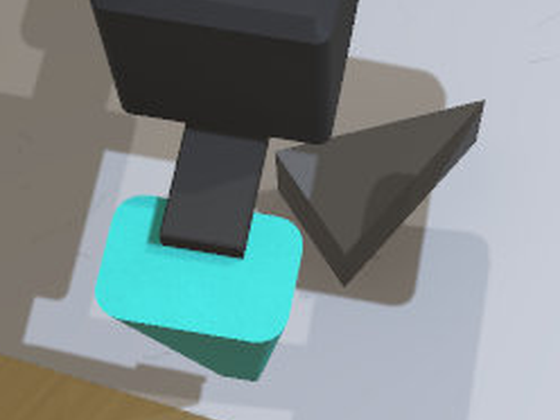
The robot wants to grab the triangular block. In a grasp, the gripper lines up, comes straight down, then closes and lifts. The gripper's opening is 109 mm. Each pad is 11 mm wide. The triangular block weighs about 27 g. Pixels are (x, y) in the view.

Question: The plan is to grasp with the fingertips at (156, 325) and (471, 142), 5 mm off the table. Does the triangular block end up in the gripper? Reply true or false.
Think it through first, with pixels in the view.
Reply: Way in: a finger hits the triangular block at (482, 103).
Answer: false
